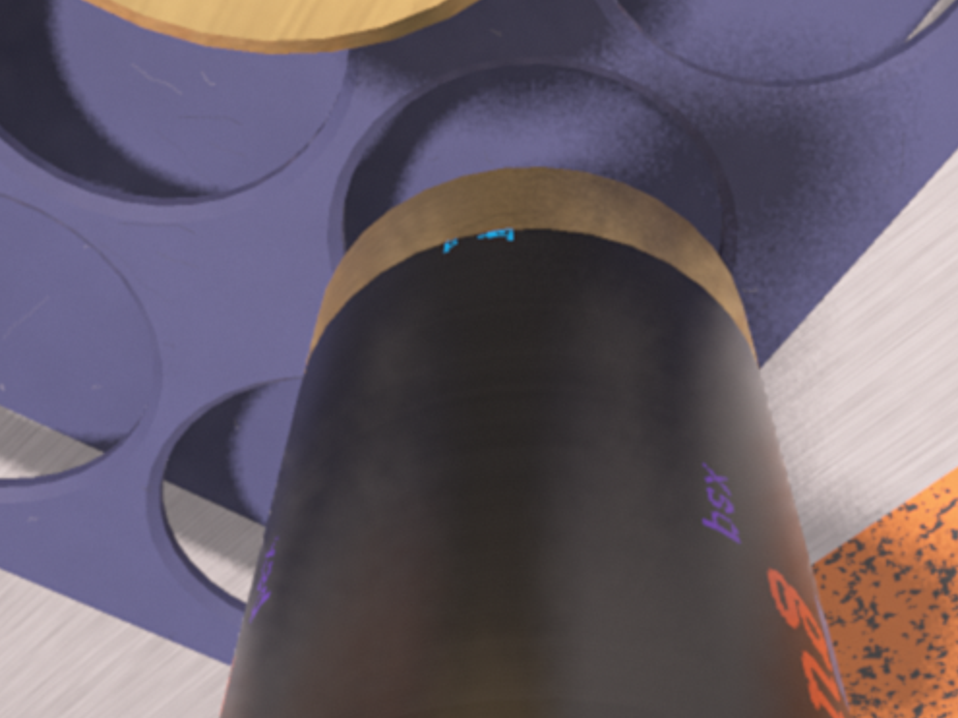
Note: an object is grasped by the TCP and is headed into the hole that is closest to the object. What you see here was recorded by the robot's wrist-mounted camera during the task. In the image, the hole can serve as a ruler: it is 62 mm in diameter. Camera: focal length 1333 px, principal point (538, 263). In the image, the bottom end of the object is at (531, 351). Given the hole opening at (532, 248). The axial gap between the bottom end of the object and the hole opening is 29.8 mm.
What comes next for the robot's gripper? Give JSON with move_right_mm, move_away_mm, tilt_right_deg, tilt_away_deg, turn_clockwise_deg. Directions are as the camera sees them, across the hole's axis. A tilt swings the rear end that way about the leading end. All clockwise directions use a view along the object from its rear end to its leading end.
{"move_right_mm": 0.1, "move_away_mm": 0.4, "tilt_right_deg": 0, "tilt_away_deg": 0, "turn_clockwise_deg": 0}

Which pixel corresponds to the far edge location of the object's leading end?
(531, 504)

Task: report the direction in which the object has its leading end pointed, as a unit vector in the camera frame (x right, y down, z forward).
[-0.01, -0.51, 0.86]

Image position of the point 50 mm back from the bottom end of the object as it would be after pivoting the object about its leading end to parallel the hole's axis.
(530, 612)
